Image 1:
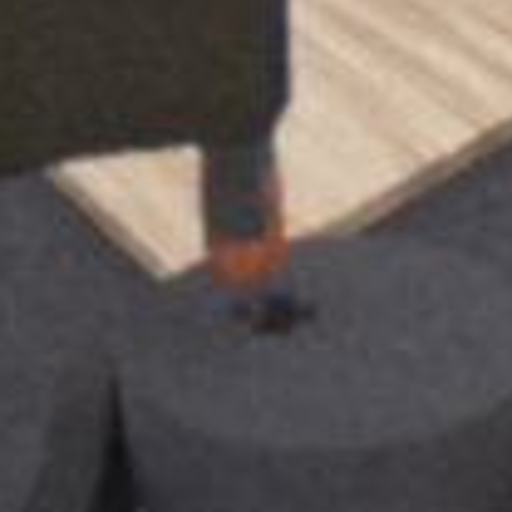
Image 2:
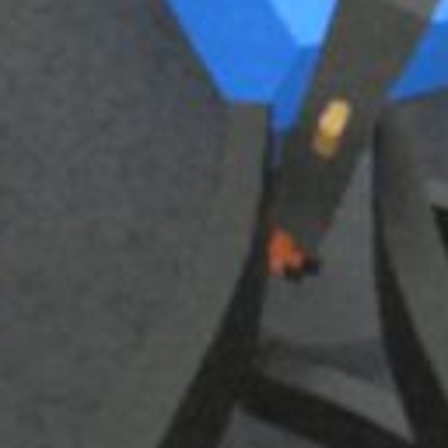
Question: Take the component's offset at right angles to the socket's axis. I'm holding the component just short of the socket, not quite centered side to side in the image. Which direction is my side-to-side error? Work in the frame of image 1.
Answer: Leftward.
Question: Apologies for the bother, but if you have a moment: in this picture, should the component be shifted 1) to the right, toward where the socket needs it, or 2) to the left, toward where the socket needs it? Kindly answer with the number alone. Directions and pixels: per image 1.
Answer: 1
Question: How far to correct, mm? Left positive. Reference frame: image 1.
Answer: -2.6 mm
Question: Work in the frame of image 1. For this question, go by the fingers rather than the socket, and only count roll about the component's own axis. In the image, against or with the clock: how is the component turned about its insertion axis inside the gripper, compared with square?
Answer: with the clock
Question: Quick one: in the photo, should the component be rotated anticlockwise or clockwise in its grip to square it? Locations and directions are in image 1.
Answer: It should be rotated anticlockwise in its grip.
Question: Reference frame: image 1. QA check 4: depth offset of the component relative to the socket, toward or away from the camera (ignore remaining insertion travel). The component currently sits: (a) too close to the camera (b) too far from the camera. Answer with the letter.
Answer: b
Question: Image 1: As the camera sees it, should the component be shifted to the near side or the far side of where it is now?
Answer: the near side
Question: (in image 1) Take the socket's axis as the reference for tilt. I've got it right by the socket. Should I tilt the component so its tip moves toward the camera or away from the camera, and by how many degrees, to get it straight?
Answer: Tip toward the camera, 12°
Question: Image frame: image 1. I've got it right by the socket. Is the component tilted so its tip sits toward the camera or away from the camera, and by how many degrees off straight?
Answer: Tip away from the camera, 12°
